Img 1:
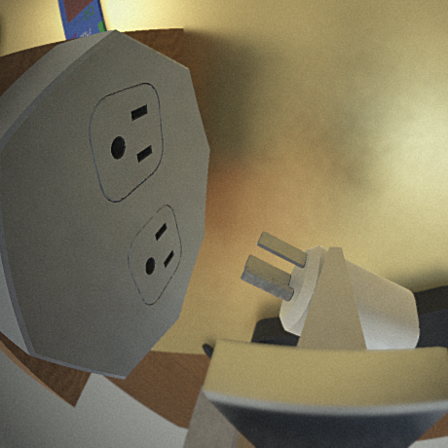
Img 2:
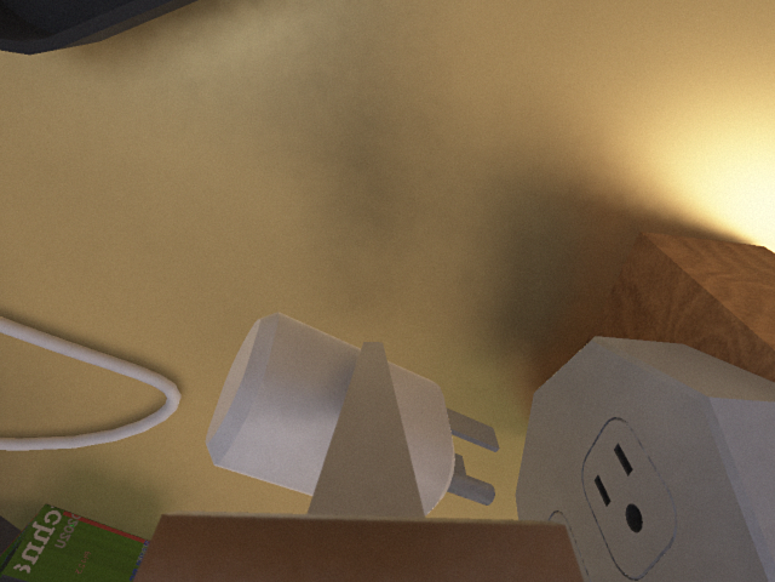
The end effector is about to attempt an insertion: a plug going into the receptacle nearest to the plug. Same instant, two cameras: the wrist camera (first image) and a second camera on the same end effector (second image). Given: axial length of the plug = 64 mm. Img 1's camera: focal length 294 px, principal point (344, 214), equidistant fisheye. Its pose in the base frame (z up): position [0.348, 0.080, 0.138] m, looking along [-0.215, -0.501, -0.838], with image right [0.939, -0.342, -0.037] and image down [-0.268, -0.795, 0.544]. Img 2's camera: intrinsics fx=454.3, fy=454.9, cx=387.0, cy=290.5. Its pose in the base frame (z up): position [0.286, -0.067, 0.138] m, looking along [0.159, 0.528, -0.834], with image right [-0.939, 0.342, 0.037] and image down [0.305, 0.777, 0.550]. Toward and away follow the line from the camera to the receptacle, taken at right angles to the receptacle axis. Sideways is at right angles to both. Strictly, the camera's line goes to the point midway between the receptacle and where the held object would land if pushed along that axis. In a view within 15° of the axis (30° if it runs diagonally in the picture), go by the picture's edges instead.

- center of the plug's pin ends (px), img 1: (248, 259)
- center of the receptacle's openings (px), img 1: (158, 254)
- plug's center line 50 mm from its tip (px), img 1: (373, 317)
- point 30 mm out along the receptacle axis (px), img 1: (236, 271)
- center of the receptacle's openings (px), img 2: (621, 494)
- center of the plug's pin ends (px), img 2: (483, 472)
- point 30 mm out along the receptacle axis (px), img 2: (501, 488)
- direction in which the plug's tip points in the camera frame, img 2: [0.84, 0.43, 0.33]
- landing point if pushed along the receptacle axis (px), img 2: (610, 479)
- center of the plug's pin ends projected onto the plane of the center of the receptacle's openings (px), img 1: (163, 243)

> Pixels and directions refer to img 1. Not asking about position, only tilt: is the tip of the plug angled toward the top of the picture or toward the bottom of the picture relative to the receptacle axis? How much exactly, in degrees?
up, 17 deg

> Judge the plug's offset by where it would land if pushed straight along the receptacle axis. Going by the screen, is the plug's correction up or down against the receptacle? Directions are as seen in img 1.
The correction is down on the screen.

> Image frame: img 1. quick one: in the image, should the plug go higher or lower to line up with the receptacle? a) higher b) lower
b

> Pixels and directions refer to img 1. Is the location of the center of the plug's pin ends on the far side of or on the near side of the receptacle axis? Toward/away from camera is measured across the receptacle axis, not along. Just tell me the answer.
far side

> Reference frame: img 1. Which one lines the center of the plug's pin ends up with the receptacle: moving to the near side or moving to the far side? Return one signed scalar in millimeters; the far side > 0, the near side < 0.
-2.4

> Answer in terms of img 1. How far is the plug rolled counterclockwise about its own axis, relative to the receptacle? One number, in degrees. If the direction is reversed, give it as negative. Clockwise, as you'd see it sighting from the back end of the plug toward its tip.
0

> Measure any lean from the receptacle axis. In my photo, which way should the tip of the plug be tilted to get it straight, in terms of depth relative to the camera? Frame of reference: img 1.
Away from the camera

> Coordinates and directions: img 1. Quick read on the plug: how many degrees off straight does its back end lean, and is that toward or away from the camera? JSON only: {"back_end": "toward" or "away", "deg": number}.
{"back_end": "away", "deg": 18}

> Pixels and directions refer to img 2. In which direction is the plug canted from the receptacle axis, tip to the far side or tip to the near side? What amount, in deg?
far side, 21 deg

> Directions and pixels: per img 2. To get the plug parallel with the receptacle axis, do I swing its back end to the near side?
no

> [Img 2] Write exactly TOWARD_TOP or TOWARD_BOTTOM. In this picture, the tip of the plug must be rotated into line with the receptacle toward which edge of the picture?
TOWARD_TOP

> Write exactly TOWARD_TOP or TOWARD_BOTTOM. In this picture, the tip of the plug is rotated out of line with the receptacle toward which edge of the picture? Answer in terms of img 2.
TOWARD_BOTTOM
